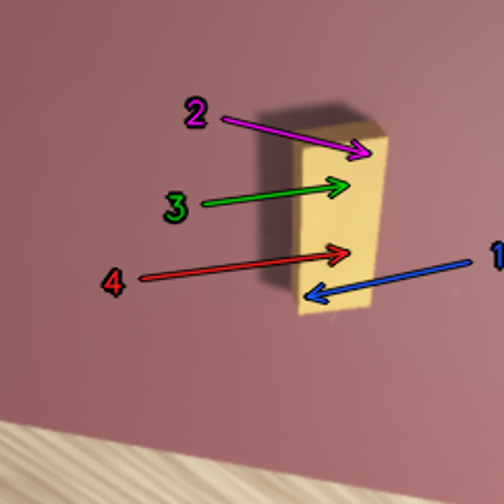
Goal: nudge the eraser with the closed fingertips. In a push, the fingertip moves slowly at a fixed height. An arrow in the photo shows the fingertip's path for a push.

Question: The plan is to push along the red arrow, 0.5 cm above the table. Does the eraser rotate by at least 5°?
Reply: Yes.
